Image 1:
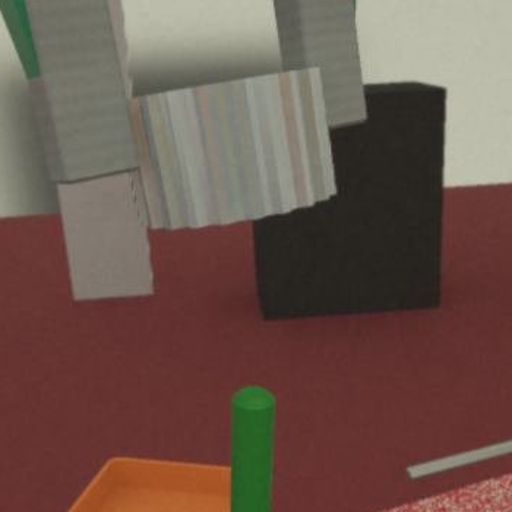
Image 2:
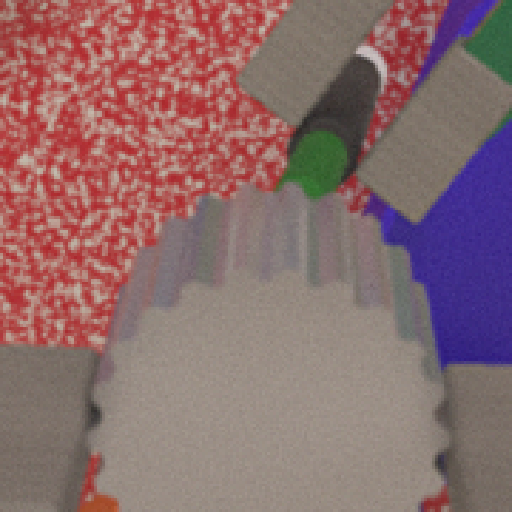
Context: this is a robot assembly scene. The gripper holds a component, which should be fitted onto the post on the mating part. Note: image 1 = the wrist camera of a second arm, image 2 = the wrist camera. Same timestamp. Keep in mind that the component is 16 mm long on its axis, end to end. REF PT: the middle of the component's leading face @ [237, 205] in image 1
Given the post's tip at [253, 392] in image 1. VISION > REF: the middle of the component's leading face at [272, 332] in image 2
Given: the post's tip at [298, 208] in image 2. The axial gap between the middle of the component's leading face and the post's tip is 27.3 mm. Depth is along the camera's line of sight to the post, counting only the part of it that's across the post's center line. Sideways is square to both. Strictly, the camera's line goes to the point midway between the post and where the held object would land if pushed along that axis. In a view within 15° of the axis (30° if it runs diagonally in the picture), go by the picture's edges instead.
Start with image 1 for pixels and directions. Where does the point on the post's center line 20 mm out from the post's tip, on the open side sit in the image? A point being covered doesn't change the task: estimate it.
[257, 263]
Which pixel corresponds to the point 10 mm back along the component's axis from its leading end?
[225, 132]
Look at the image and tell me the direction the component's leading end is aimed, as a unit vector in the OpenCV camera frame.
[0.16, 0.95, 0.28]
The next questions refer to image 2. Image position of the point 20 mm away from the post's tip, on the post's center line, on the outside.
[274, 261]
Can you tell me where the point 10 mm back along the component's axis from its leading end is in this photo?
[269, 394]
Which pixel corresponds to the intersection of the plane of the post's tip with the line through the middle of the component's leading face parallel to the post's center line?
[304, 247]
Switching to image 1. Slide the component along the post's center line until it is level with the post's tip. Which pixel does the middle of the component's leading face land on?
[234, 383]
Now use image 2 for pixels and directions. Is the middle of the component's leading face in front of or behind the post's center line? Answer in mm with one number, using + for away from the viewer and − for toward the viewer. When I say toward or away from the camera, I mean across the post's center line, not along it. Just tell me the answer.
+3.5
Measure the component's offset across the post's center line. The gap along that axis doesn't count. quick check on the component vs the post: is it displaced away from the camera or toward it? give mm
away from the camera, 3.5 mm
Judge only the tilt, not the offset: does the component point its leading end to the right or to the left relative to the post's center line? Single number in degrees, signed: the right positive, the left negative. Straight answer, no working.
-9
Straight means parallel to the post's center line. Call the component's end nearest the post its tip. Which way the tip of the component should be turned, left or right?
It should be turned to the right.
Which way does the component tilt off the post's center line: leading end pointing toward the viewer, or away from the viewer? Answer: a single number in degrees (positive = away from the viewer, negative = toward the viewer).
-7
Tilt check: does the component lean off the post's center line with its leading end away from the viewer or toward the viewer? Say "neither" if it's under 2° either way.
toward
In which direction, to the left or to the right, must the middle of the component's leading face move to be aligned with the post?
left
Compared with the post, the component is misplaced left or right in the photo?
Right
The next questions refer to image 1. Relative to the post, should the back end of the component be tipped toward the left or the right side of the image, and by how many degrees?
Toward the right side, 11 degrees
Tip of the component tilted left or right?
Right
